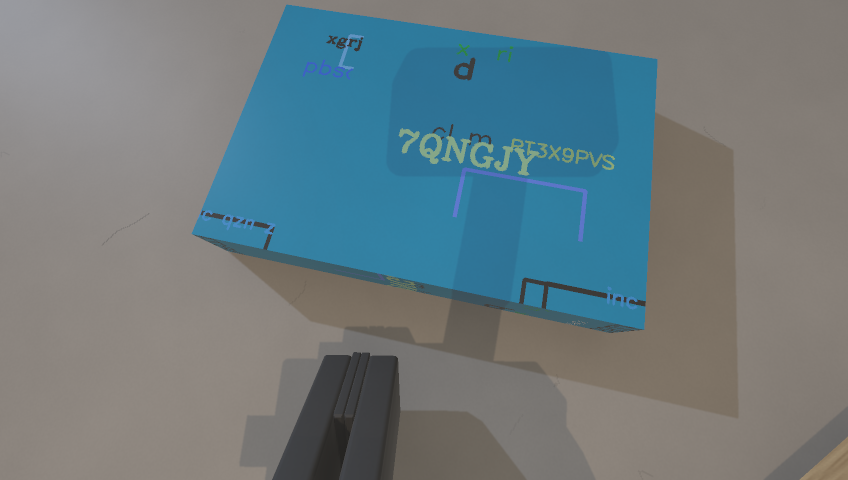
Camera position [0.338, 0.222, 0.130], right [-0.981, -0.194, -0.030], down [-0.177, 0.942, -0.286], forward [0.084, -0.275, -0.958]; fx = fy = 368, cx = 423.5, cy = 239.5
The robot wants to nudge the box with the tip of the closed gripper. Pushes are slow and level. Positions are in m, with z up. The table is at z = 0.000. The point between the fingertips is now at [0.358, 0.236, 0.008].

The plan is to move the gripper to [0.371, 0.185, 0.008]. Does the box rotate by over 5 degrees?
Yes

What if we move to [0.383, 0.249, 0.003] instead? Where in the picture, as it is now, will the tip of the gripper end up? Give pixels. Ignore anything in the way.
[282, 406]
